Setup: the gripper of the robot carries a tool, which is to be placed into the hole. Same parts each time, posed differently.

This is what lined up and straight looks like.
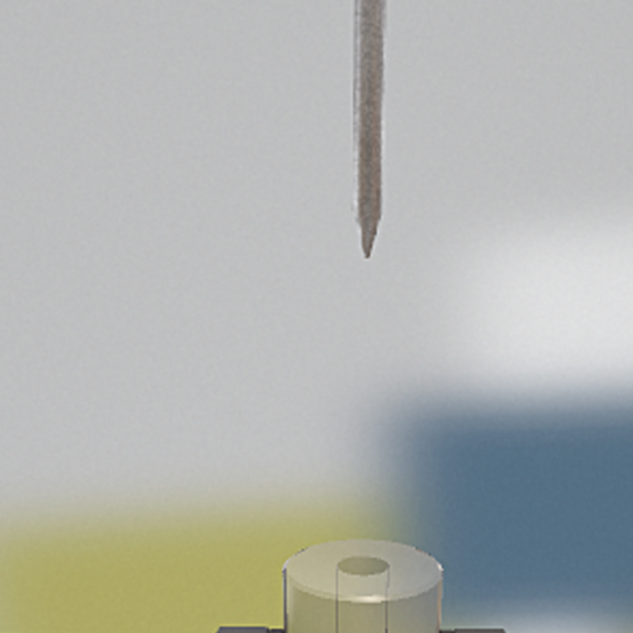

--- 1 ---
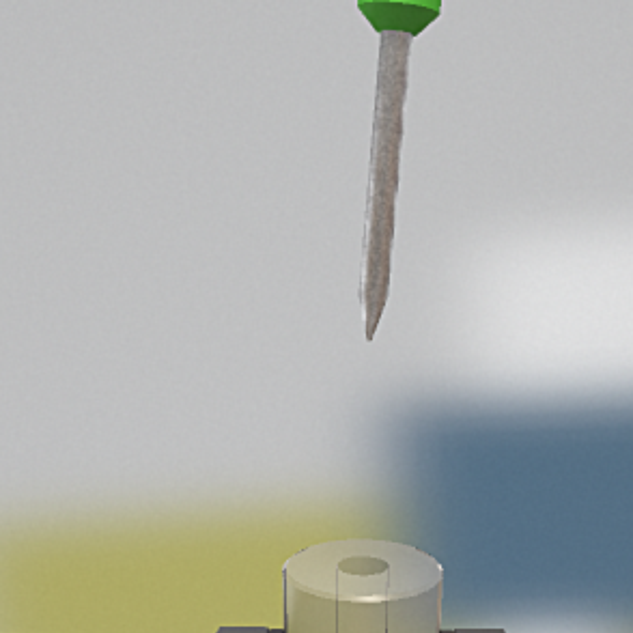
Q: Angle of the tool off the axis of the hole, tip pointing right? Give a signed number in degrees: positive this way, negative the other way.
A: -4
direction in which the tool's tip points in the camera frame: [-0.09, 0.95, 0.31]

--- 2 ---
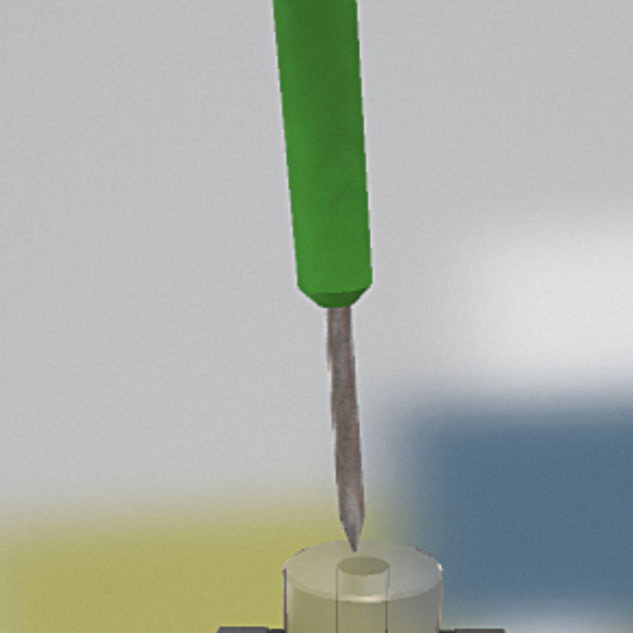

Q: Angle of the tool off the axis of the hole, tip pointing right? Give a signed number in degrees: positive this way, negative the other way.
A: 4
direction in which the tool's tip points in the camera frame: [0.06, 0.90, 0.43]

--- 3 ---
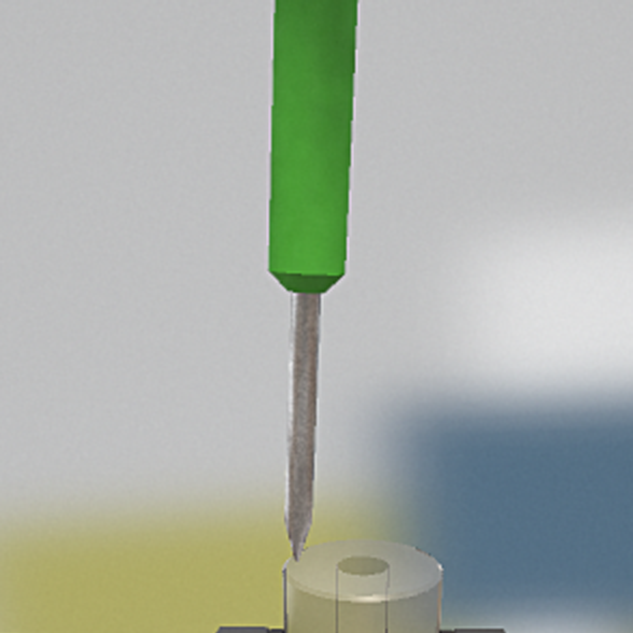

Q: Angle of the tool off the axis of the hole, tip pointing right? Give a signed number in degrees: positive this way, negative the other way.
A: -2
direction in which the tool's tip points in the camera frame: [-0.05, 0.95, 0.31]

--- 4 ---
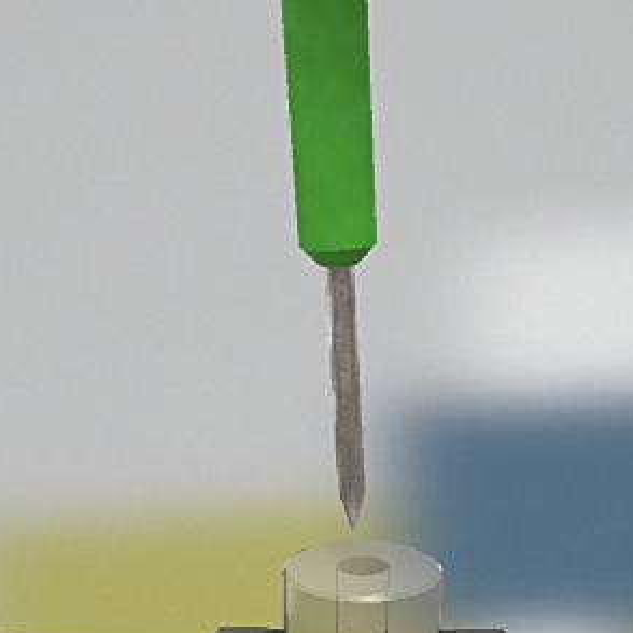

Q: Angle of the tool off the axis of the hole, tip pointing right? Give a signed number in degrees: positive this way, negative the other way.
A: 3
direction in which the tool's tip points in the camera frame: [0.04, 0.91, 0.42]
